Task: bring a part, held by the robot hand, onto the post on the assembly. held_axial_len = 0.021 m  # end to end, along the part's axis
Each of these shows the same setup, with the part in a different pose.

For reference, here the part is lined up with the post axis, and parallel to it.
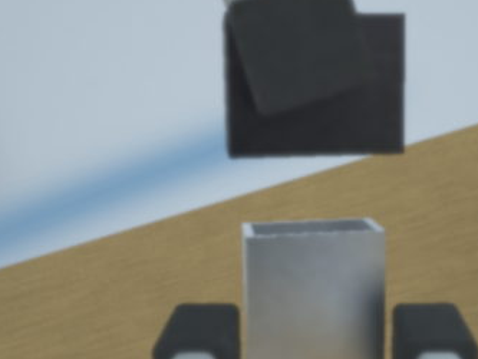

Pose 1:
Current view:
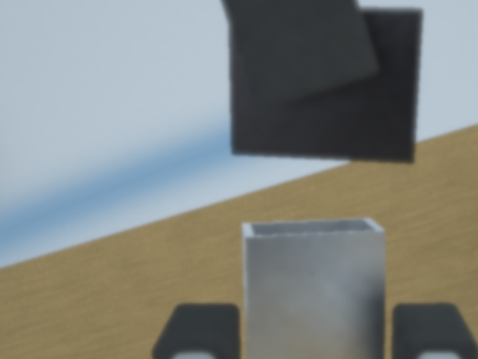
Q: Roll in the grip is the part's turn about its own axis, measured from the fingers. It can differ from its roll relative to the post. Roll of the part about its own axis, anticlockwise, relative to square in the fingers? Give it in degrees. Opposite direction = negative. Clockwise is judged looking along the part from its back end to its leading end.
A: -6
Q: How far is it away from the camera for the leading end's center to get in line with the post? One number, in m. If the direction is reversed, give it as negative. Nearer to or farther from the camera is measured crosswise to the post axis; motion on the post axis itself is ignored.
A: 0.0036
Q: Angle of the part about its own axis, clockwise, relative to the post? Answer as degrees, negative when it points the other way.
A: 17
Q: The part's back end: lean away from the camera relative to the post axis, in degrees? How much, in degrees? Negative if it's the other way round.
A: -9
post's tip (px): [311, 227]
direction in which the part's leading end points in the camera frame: [-0.02, 0.96, 0.28]

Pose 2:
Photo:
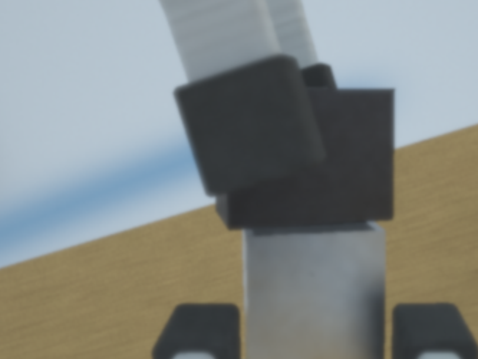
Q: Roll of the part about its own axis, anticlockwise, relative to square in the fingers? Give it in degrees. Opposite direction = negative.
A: 25
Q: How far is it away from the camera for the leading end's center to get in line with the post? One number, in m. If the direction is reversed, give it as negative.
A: -0.0022
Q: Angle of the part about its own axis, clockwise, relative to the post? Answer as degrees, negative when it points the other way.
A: -6
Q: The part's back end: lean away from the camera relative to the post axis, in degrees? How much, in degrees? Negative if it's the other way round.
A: 0
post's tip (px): [311, 227]
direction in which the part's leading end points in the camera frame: [0.01, 0.99, 0.14]

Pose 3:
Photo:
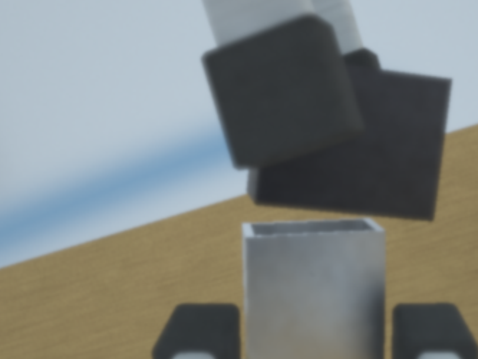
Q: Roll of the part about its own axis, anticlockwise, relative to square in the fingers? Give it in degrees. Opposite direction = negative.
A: 26
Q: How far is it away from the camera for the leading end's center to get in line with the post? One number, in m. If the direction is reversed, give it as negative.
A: 0.0050
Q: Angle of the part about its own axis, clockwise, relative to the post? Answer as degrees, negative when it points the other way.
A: -1
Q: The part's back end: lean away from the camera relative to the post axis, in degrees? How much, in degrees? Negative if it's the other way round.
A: 4
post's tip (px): [311, 227]
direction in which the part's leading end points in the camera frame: [-0.12, 0.99, 0.07]

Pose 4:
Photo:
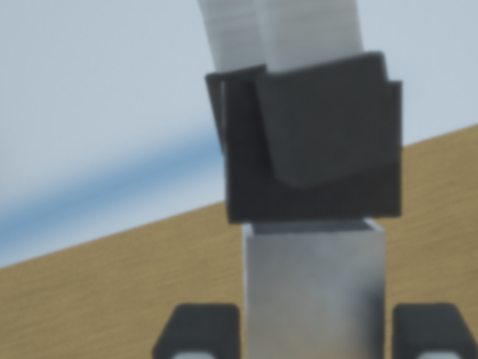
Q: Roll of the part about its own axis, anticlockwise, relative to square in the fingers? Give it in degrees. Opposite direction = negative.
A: -14
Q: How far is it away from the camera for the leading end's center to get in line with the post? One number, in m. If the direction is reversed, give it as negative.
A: 0.0000
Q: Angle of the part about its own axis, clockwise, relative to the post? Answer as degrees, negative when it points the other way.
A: 0
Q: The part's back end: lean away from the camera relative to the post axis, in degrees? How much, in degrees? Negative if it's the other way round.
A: 0
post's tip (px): [311, 227]
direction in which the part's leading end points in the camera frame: [0.01, 0.99, 0.13]

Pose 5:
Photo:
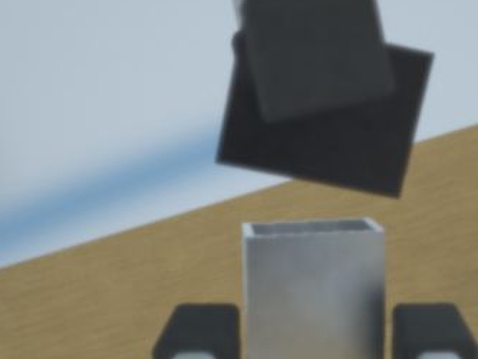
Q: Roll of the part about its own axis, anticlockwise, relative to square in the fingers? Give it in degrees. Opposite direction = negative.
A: -3
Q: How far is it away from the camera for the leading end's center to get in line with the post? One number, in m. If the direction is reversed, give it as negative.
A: 0.0062
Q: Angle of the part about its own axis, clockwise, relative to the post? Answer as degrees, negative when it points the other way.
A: 4
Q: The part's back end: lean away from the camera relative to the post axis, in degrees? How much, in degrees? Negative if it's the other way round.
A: -3
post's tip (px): [311, 227]
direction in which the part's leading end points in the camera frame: [-0.21, 0.96, 0.17]

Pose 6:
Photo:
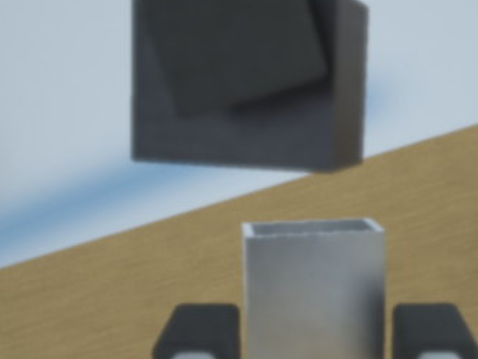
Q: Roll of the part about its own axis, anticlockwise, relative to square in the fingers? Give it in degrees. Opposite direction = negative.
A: -27
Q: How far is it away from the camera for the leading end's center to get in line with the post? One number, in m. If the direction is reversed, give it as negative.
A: 0.0185
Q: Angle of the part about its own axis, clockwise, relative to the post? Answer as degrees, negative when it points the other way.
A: 27
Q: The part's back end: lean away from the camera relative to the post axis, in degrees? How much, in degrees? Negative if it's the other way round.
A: 2
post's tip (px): [311, 227]
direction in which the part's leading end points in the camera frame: [-0.03, 0.99, 0.10]
